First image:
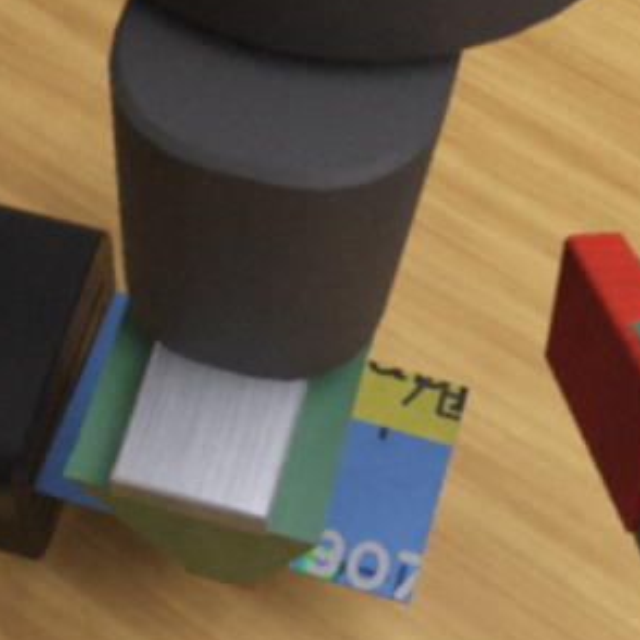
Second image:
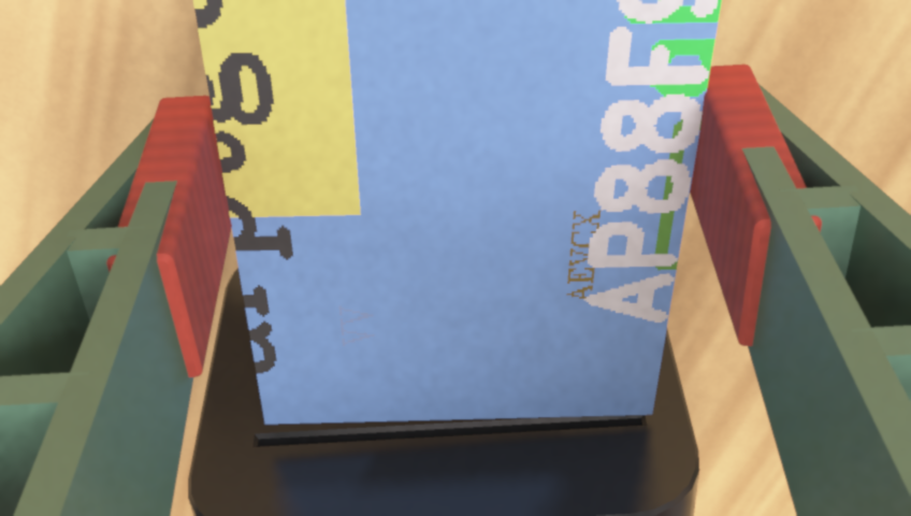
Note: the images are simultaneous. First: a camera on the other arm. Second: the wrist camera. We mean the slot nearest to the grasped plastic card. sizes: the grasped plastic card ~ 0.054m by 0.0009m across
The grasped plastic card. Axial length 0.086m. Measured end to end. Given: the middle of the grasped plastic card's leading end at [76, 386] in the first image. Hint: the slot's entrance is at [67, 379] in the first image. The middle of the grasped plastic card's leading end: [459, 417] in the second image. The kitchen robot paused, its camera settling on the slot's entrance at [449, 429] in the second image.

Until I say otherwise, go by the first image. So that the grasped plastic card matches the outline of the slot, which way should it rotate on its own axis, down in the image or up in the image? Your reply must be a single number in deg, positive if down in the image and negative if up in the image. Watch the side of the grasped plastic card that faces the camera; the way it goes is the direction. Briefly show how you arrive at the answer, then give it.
Across its tip, its midline runs from [36, 483] to [114, 296]
Matched to the slot, that would run from [36, 483] to [114, 296]
So it's rolled about 0°
Answer: 0
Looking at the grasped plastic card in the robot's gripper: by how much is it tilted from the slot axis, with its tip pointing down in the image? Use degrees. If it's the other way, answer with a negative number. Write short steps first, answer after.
Tip at [76, 386]
50 mm back along its center line: [283, 447]
If it were straight, that would be at [285, 442]
The difference has a component of 5.4 px down in the image
At about 4.41 px/mm, that's 5.4 / 4.41 = 1.2 mm
Its tail end leans asin(1.2 / 50) = 1° that way, so its tip points up in the image
Answer: -1
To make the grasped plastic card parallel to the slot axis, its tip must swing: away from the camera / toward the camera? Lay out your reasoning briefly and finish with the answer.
If it were straight, the grasped plastic card would be seen about 78° from end-on
It's seen about 75° from end-on
Its tail end leans 78 - 75 = 3° toward the camera, so its tip points away from the camera
Answer: toward
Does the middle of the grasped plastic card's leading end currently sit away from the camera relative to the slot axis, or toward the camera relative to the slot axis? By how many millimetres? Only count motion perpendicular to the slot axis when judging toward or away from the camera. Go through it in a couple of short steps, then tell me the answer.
The first image: tip at [76, 386], slot at [67, 379]
The second image: tip at [459, 417], slot at [449, 429]
Let g be the gap along the axis, d the offset away from the first image's camera, and s the offset downward in the first image
s ≈ 1.2 mm
In the first image it looks 2.5 mm out along the axis: 0.98 g + 0.21 d = 2.5
In the second image it looks 1.5 mm out along the axis: 0.68 g + 0.68 d + 0.28 s = 1.5
Solving: g = 2.8 mm, d = -1.1 mm
Answer: toward, 1.1 mm
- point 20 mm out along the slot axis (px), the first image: [149, 400]
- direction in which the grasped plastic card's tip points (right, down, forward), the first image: [-0.94, -0.28, 0.17]
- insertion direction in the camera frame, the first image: [-0.96, -0.26, 0.12]
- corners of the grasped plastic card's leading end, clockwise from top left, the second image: [275, 419], [641, 410], [642, 415], [275, 424]
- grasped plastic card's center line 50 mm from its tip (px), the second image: [459, 120]
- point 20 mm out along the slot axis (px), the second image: [441, 324]
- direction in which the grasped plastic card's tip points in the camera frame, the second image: [0.00, 0.75, 0.66]
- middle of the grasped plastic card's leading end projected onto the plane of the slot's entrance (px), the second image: [460, 431]
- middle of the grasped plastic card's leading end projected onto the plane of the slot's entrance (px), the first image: [65, 383]
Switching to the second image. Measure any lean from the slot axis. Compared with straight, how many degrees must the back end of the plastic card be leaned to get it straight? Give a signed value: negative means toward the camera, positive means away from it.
+2°
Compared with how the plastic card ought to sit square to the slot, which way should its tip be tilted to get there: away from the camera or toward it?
Toward it
